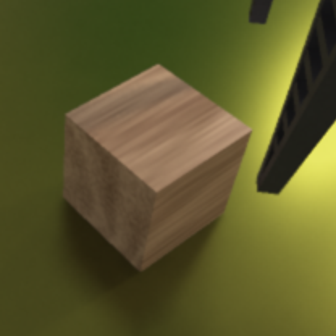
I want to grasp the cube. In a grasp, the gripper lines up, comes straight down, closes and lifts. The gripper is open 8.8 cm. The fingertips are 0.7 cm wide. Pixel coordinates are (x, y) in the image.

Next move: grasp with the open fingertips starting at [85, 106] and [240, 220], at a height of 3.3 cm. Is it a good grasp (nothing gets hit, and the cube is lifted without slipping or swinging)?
Yes.
